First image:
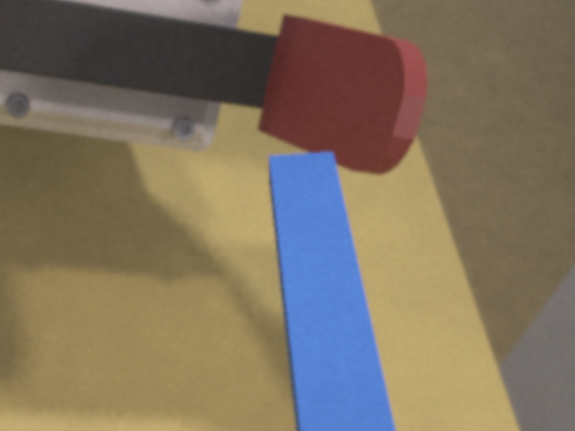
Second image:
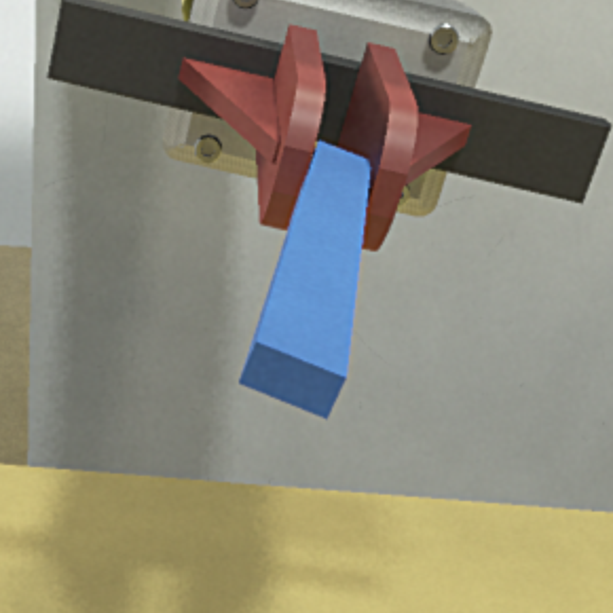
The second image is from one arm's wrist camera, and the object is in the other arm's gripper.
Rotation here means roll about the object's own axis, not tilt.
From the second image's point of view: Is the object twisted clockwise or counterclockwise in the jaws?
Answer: clockwise
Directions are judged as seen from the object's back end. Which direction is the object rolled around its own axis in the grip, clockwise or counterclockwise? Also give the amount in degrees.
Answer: counterclockwise, 7°
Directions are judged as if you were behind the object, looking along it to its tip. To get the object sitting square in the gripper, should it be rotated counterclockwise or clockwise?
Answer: clockwise
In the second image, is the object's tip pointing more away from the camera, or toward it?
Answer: toward
